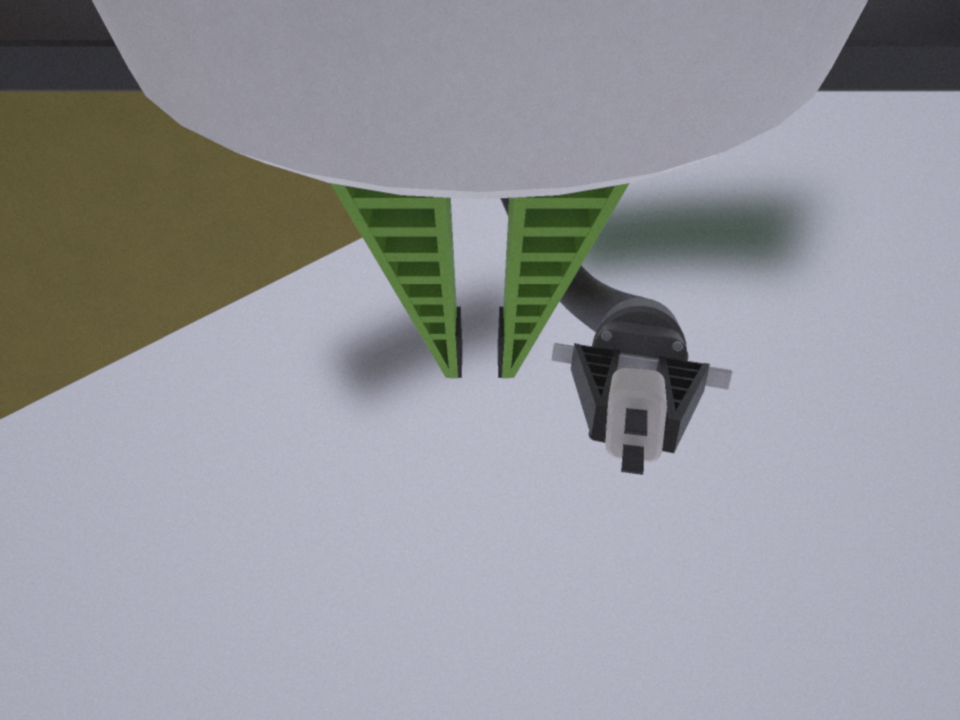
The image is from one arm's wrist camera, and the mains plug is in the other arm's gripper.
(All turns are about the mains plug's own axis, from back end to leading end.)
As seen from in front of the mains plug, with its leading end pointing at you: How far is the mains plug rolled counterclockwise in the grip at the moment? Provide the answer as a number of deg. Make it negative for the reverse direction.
+4.8
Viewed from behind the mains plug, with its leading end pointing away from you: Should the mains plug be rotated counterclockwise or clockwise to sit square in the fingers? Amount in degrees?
4.8 degrees counterclockwise
